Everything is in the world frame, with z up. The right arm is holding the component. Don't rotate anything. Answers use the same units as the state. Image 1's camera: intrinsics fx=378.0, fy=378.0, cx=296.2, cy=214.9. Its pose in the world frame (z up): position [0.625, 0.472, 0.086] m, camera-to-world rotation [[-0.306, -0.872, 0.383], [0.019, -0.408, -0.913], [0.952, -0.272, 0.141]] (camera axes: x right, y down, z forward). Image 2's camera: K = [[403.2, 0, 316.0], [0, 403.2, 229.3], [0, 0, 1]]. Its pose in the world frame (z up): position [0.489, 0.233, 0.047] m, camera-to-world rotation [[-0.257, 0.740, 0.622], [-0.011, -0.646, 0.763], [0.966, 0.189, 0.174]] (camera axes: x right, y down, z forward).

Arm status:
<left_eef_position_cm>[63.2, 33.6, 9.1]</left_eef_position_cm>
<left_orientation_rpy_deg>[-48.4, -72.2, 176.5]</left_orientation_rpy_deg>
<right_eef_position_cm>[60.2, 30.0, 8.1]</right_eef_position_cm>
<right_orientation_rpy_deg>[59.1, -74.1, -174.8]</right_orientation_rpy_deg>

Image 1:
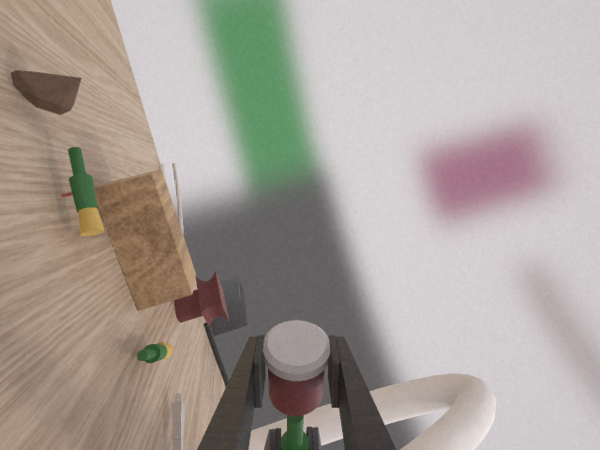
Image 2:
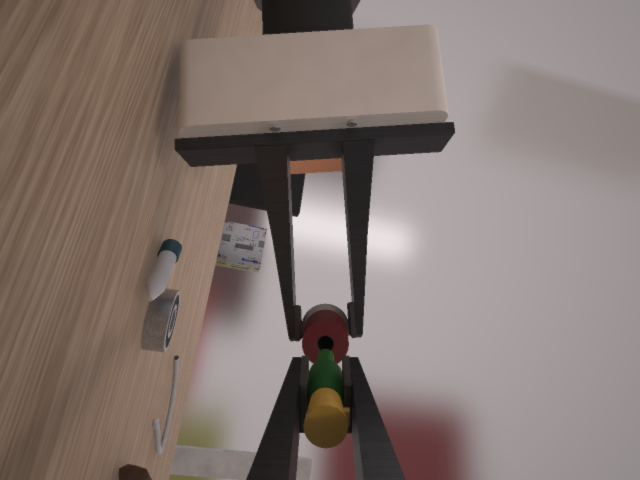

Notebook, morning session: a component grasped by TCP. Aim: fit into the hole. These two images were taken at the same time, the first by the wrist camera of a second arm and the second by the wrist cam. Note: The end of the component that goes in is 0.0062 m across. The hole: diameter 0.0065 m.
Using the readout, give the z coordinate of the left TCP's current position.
9.1 cm
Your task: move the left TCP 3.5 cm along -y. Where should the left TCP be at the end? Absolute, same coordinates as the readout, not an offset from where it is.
[63.2, 30.1, 9.1]
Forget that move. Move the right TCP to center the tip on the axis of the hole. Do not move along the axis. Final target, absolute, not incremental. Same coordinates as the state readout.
[60.2, 30.0, 8.1]
